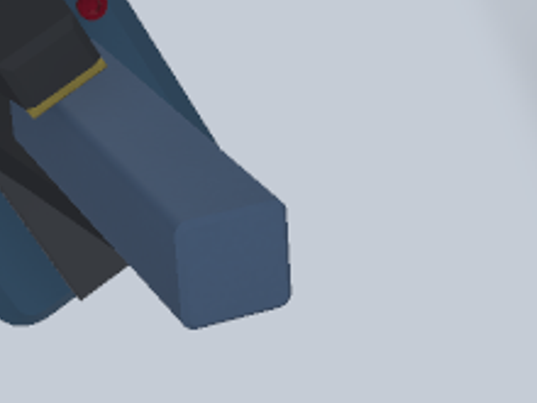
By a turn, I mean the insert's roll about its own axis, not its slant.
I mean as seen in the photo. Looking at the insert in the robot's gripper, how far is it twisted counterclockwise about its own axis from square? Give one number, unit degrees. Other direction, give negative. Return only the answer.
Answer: -26.0

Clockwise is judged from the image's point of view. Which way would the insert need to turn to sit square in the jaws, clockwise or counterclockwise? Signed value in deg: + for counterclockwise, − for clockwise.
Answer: +26.0

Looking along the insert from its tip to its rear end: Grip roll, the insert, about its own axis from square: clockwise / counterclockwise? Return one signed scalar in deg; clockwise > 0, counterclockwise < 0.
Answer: +26.0

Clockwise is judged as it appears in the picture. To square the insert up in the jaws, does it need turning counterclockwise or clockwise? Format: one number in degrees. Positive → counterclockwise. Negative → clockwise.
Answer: +26.0
